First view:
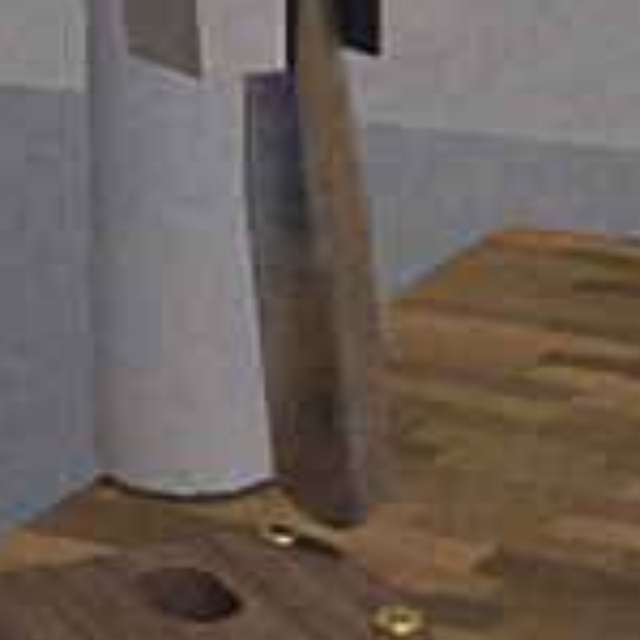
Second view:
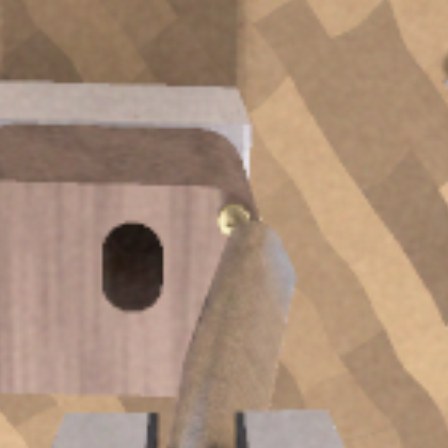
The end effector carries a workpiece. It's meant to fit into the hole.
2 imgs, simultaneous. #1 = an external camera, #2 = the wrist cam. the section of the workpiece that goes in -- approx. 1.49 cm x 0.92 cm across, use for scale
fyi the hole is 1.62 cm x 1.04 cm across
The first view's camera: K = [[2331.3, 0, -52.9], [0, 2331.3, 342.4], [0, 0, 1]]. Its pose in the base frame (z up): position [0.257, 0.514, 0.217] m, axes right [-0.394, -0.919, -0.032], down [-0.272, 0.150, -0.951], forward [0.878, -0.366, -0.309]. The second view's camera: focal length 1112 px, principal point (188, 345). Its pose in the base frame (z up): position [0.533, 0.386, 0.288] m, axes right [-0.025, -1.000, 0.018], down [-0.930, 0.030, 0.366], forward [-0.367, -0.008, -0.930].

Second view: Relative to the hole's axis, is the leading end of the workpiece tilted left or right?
right
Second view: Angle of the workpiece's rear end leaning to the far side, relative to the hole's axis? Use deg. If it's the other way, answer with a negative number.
7
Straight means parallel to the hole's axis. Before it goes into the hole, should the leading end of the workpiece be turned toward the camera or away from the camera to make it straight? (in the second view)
away
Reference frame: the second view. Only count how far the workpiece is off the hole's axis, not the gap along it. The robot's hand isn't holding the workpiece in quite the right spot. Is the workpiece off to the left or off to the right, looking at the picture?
It's off to the right.
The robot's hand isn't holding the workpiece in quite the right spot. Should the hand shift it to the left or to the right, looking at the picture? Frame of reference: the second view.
It should shift it to the left.
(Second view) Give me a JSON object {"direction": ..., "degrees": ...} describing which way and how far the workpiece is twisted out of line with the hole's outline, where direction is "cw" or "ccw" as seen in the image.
{"direction": "ccw", "degrees": 27}
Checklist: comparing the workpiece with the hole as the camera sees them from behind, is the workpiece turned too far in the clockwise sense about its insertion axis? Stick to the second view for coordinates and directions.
No
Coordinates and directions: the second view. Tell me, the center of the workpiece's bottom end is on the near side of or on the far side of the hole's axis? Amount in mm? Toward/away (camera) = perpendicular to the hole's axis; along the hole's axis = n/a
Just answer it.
2.2 mm to the near side
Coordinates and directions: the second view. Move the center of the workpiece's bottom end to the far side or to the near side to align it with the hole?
far side
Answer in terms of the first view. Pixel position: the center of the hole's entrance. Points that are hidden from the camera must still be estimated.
(187, 594)
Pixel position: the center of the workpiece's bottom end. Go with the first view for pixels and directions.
(335, 513)
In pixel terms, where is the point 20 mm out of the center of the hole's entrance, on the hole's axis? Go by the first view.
(187, 432)
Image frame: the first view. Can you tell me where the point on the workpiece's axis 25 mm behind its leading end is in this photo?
(318, 334)
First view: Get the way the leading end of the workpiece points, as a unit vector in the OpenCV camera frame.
[0.16, 0.86, 0.49]
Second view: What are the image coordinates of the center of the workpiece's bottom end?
(263, 252)
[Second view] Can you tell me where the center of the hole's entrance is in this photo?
(132, 268)
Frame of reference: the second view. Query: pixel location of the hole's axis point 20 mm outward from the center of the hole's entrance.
(128, 307)
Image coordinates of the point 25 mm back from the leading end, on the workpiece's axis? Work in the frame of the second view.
(243, 323)
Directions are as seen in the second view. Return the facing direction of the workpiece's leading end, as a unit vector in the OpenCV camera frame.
[0.17, -0.49, 0.85]
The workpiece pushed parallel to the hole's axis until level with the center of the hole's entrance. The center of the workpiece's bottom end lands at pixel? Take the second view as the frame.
(261, 244)
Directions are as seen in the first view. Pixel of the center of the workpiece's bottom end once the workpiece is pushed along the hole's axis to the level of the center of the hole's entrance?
(334, 548)
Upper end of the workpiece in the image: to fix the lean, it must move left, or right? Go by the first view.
right
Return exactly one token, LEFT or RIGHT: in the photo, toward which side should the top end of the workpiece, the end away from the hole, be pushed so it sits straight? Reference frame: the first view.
RIGHT
